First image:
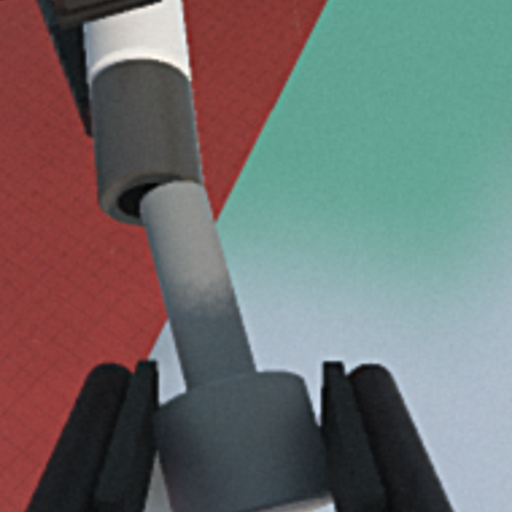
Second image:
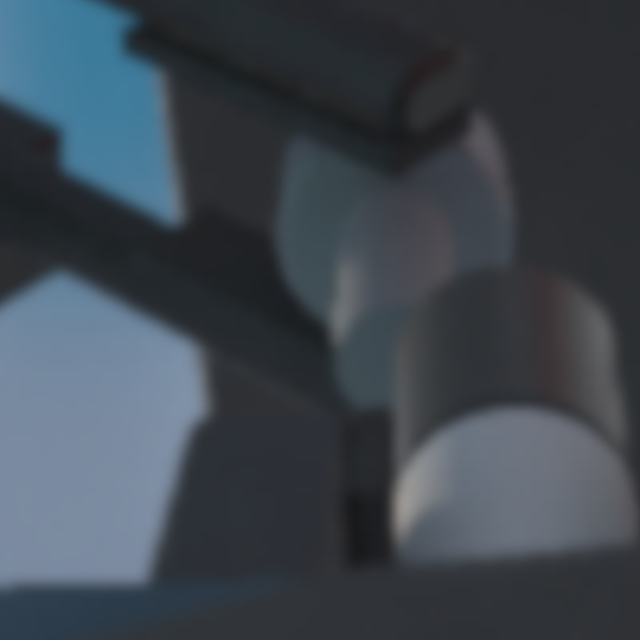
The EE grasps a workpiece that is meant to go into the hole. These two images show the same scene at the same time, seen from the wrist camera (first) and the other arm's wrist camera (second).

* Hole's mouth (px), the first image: (152, 201)
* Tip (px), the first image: (173, 200)
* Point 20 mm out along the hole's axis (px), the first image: (166, 338)
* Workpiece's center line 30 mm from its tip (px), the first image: (233, 425)
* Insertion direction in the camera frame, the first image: [-0.12, -0.95, 0.28]
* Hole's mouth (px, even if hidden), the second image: (505, 357)
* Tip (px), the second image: (396, 362)
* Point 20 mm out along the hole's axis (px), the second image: (495, 224)
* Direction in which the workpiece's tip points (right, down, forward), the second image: [-0.04, 0.46, -0.89]
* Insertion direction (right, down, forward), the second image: [-0.04, 0.58, -0.82]
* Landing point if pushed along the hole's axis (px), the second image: (396, 394)
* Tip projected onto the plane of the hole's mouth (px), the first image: (169, 170)
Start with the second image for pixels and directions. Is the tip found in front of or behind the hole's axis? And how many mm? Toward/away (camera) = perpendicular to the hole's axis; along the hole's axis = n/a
Behind, 2.6 mm
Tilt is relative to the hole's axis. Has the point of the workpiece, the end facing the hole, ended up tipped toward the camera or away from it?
Toward the camera
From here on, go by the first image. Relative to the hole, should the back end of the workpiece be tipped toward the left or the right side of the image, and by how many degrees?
Toward the left side, 8 degrees
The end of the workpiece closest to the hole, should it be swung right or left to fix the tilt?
It should be swung right.
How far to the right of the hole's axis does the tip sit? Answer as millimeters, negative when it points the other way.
2.8
